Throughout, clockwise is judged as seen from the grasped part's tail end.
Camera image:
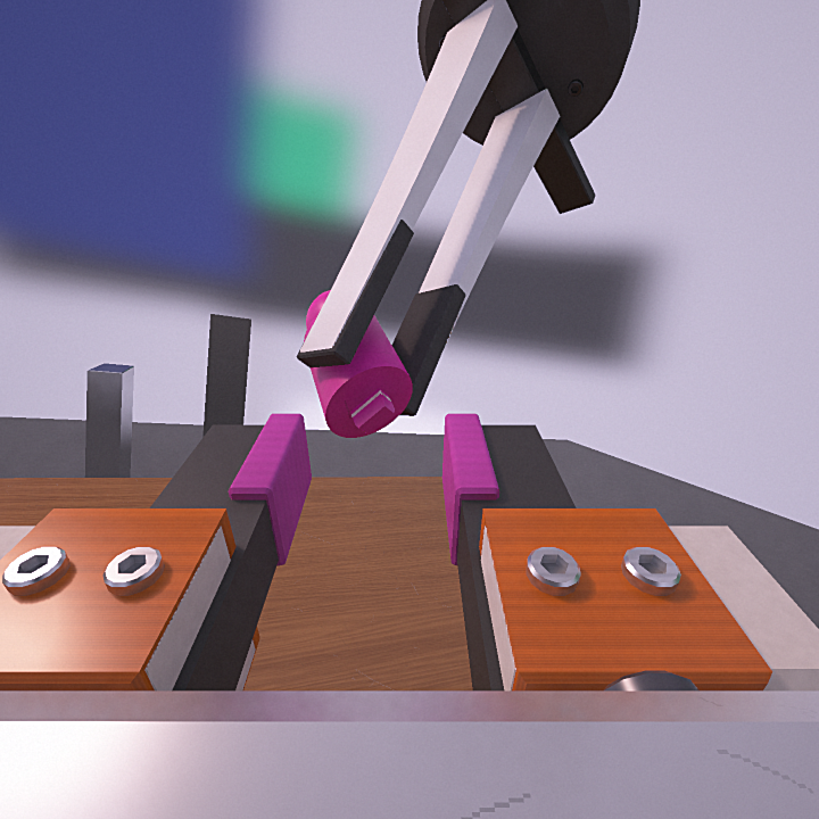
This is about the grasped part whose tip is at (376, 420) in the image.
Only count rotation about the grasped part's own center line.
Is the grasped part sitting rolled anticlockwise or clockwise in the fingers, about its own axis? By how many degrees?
anticlockwise, 2.8°
